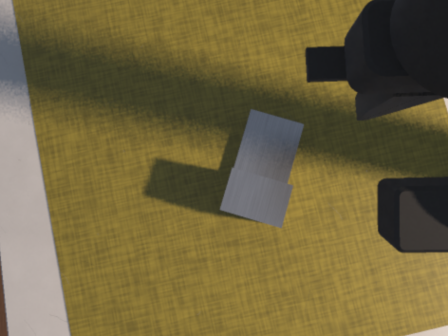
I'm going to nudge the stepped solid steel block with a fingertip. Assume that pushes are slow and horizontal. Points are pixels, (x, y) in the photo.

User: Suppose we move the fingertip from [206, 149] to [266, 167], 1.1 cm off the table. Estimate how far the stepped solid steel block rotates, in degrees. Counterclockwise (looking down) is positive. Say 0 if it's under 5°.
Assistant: -33
